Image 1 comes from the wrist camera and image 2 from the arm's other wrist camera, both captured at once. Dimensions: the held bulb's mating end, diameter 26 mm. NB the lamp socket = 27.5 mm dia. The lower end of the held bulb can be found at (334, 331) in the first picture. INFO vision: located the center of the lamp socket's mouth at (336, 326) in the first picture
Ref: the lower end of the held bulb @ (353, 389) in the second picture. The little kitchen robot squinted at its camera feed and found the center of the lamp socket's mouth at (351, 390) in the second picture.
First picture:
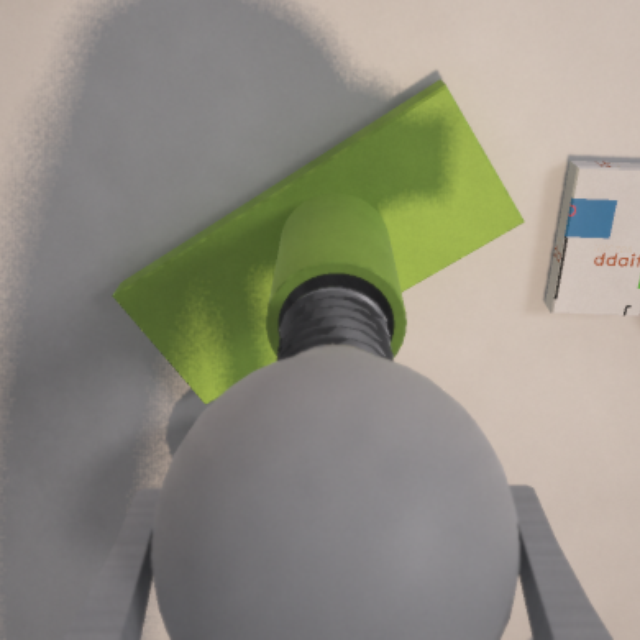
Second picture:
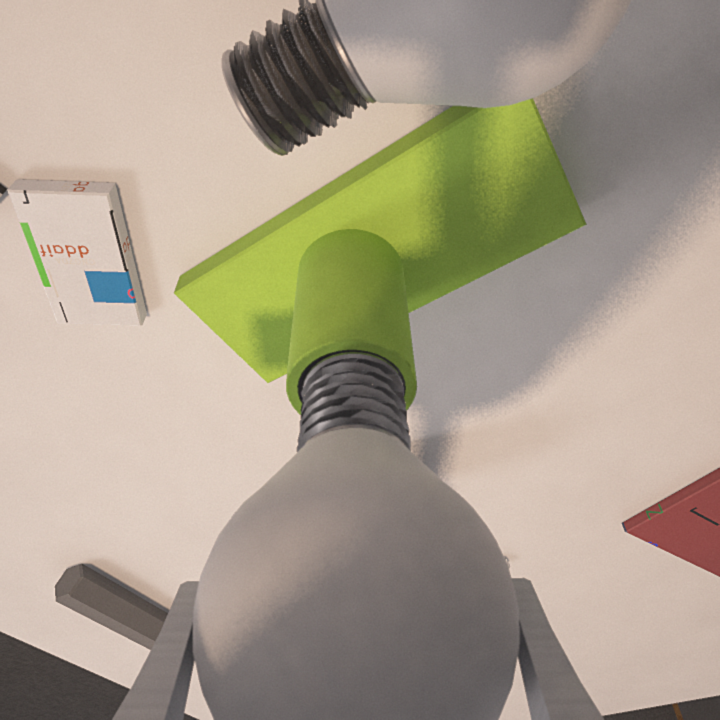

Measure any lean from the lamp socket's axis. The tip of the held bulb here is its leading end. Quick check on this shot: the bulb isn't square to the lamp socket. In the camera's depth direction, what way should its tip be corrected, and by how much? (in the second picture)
Toward the camera, 3°
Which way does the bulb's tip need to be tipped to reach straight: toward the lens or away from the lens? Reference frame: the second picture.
Toward the lens, by 3°.
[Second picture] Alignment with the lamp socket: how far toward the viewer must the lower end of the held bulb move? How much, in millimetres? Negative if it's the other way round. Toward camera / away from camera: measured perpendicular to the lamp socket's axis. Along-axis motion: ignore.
-1.1
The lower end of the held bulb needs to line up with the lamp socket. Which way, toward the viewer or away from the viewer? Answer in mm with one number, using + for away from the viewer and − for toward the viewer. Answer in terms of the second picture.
1.1
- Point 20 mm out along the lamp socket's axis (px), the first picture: (336, 372)
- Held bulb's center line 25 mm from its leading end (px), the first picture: (334, 397)
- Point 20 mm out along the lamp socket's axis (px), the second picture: (351, 452)
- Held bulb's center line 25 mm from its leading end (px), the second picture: (354, 466)
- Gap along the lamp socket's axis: 0.7 mm
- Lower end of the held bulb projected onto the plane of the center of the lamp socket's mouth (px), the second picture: (353, 387)
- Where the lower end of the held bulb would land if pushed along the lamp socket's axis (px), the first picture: (334, 330)
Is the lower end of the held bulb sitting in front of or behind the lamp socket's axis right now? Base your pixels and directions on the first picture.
Behind
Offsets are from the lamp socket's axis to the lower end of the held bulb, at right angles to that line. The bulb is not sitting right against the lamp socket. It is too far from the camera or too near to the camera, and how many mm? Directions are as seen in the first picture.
Too far from the camera, by 1.1 mm.
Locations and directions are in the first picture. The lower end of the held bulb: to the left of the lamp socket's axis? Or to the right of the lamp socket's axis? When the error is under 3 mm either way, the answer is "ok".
ok
